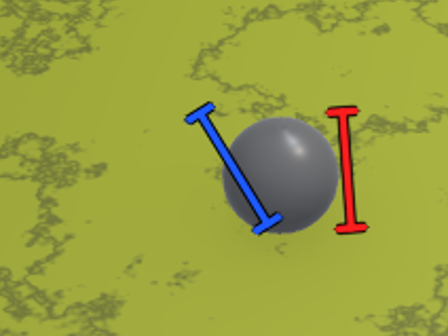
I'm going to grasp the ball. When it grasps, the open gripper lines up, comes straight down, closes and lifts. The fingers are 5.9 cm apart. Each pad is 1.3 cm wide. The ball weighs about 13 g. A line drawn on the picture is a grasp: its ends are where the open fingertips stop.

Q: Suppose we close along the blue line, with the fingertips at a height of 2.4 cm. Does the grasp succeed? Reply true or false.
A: false
